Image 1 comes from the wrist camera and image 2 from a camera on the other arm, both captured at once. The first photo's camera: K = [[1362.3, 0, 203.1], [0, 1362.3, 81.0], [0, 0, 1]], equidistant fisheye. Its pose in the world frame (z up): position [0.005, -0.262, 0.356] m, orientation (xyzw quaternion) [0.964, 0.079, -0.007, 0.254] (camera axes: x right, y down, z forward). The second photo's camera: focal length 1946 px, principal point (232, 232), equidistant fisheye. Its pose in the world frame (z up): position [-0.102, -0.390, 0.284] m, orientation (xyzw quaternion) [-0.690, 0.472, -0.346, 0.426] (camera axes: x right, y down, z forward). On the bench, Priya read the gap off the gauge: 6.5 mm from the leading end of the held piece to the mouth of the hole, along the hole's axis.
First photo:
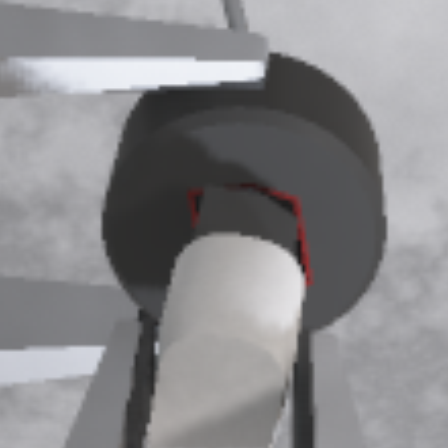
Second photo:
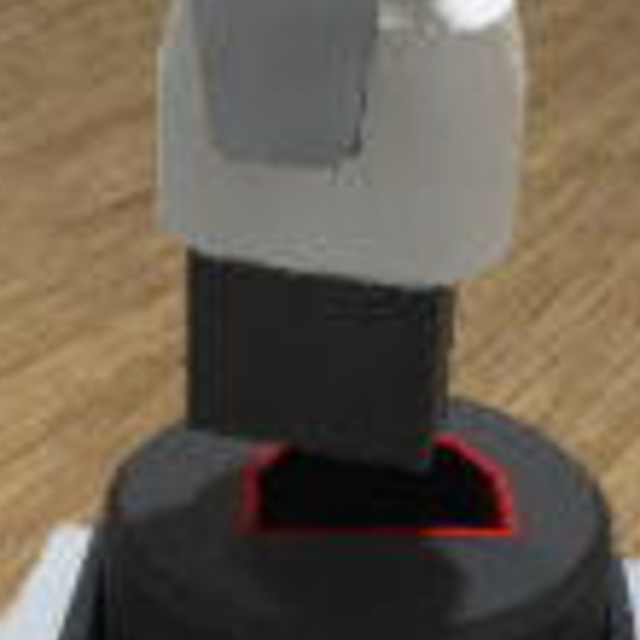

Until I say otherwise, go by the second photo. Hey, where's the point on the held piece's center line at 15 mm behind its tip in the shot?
(334, 221)
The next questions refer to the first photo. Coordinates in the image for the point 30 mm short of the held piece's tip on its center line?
(216, 402)
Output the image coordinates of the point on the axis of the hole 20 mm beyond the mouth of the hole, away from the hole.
(246, 338)
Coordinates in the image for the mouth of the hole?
(252, 247)
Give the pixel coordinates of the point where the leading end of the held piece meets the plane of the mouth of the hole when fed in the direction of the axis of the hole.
(246, 222)
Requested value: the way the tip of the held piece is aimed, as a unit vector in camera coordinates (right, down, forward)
[0.12, -0.44, 0.89]
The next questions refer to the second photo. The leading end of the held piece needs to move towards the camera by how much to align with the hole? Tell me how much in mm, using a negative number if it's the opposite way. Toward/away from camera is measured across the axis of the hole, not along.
-0.6
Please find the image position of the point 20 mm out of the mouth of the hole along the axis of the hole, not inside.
(389, 235)
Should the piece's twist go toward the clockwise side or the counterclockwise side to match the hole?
counterclockwise
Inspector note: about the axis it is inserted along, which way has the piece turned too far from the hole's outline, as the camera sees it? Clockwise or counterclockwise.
clockwise
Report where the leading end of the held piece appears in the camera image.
(326, 408)
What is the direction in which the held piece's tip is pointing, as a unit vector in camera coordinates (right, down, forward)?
[-0.02, 0.89, 0.45]
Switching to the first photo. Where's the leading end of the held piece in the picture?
(243, 249)
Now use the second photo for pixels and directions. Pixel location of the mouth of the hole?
(376, 484)
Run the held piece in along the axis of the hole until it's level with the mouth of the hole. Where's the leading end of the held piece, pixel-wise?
(322, 486)
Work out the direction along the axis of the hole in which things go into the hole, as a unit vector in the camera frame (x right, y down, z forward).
[-0.02, 0.92, 0.40]
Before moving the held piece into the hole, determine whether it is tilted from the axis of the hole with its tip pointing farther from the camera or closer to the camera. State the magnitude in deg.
Farther, 3°
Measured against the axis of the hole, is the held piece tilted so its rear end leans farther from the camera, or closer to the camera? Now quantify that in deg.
Closer, 3°
